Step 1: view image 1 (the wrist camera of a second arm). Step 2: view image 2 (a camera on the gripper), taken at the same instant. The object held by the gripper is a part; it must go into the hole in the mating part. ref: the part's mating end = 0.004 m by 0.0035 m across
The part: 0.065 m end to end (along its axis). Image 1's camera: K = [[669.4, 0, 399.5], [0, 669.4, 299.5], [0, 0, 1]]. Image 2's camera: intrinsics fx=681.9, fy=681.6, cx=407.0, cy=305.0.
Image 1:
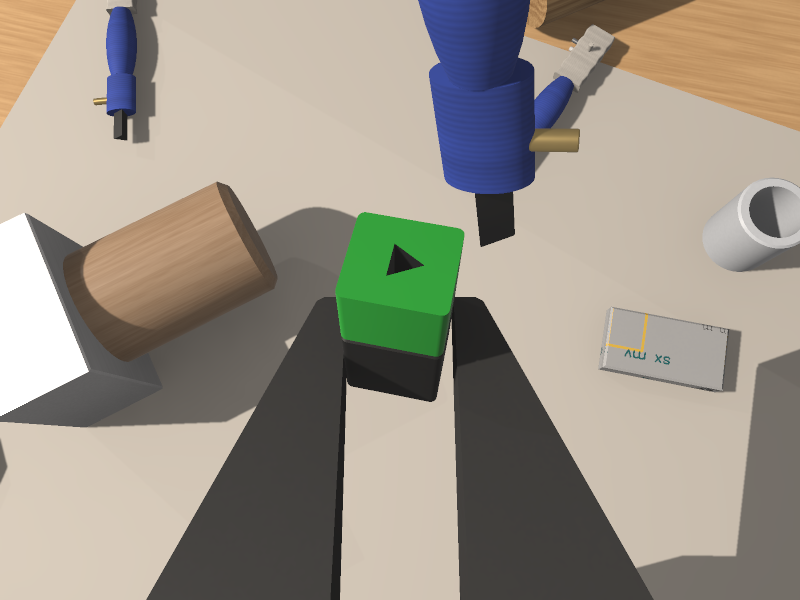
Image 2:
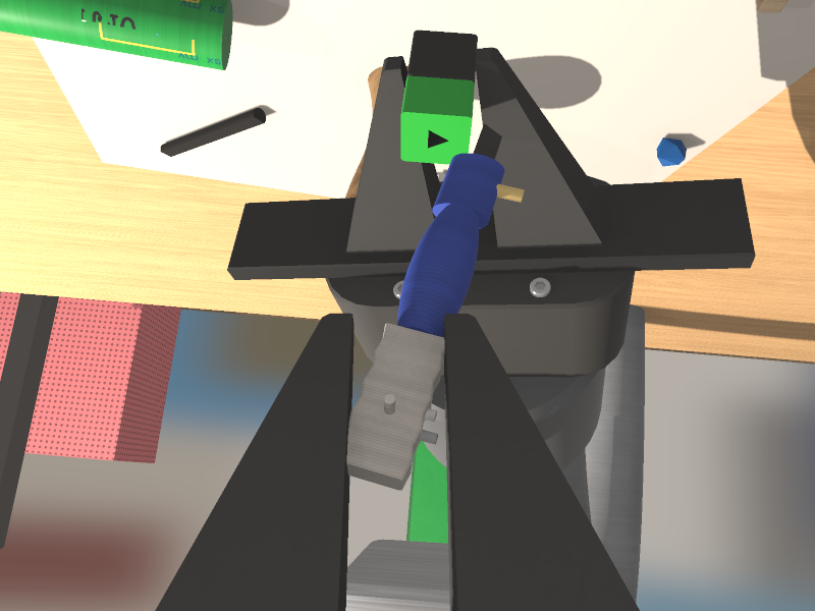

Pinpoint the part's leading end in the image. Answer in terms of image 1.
(493, 234)
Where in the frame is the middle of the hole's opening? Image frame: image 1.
(401, 261)
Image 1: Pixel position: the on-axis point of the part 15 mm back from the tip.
(484, 124)
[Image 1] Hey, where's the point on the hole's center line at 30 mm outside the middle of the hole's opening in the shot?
(408, 23)
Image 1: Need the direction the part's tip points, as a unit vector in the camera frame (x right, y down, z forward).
[0.16, 0.59, 0.79]
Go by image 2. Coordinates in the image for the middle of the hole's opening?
(435, 139)
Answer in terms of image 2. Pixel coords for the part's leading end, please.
(489, 133)
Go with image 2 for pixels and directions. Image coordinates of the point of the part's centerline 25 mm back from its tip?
(453, 235)
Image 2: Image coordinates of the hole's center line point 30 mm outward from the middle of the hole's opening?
(420, 274)
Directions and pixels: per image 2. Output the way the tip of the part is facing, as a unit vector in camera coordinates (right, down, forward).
[0.29, -0.76, 0.58]
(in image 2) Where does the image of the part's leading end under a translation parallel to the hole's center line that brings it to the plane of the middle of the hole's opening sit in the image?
(489, 125)
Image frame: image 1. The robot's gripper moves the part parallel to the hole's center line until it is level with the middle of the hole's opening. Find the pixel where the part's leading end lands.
(491, 245)
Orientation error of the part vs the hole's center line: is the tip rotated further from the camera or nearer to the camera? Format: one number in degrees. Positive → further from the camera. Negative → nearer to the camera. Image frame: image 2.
+4
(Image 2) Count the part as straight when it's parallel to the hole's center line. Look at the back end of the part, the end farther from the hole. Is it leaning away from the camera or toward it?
Toward it
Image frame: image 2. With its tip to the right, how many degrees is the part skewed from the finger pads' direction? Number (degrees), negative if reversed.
+17
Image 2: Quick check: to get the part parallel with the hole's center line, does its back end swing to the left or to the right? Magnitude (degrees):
11° right
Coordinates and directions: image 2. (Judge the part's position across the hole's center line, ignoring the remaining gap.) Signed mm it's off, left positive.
-9 mm
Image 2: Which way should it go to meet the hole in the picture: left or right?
Left
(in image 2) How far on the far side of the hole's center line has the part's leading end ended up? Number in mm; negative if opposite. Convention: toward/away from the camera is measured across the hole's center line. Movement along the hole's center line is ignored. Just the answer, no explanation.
-4
